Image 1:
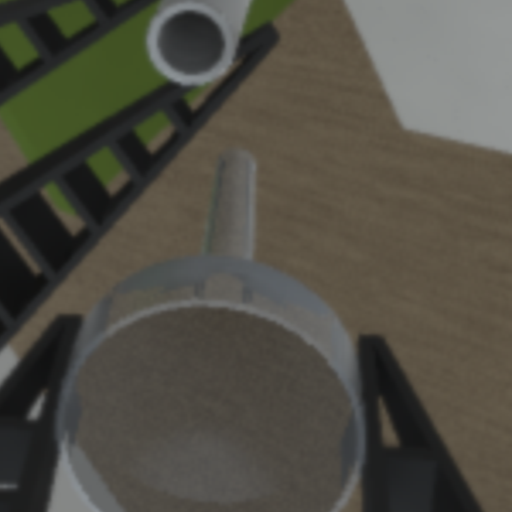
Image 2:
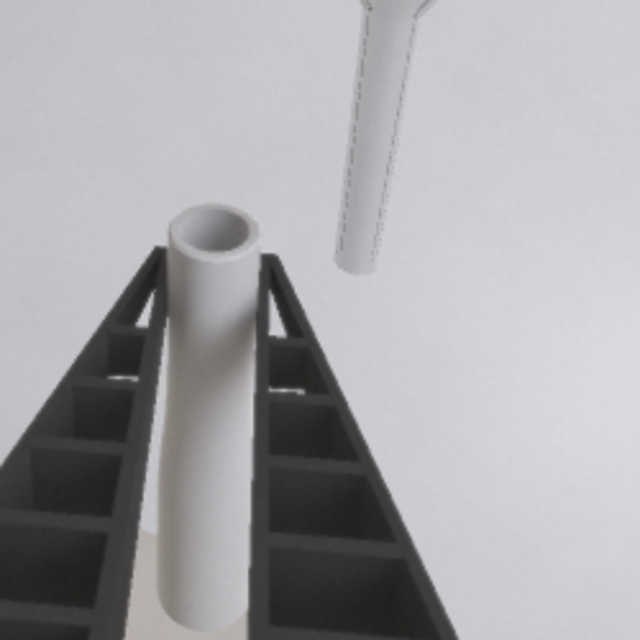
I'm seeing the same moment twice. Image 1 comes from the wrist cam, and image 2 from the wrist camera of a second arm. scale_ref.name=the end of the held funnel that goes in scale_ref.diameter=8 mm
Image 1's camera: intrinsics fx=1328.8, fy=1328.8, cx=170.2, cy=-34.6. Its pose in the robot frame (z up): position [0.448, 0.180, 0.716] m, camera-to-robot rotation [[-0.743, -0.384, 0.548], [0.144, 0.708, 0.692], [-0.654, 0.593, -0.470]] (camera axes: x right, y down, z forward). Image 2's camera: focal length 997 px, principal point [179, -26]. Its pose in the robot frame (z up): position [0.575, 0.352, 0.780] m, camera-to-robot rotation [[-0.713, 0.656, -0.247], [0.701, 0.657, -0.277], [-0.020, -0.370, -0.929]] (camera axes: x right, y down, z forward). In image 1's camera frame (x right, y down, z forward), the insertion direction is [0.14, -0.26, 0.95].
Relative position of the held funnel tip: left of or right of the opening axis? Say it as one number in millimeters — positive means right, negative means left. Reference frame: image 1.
12.9

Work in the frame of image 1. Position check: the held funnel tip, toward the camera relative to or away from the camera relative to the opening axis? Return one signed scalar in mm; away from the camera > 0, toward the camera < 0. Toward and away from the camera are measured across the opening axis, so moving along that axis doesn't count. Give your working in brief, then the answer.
Image 1: leading end at [235, 165], opening at [191, 42]
Image 2: leading end at [355, 261], opening at [214, 229]
Let g be the gap along the axis, d the offset away from image 1's camera, and s the offset to the right in image 1
s ≈ 12.9 mm
In image 1 it looks 16.1 mm out along the axis: 0.34 g + 0.94 d - 0.08 s = 16.1
In image 2 it looks -3.8 mm out along the axis: 0.8 g - 0.48 d + 0.36 s = -3.8
Solving: g = 0.3 mm, d = 18.1 mm
Answer: 18.1
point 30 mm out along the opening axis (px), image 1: [164, 110]
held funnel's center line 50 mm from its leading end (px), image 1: [219, 330]
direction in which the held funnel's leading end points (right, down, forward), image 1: [0.09, -0.28, 0.95]
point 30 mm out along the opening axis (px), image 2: [219, 59]
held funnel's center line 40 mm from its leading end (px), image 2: [391, 16]
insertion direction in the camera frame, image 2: [-0.01, 0.92, 0.38]
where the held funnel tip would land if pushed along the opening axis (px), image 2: [355, 263]
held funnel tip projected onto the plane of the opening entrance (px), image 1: [236, 164]
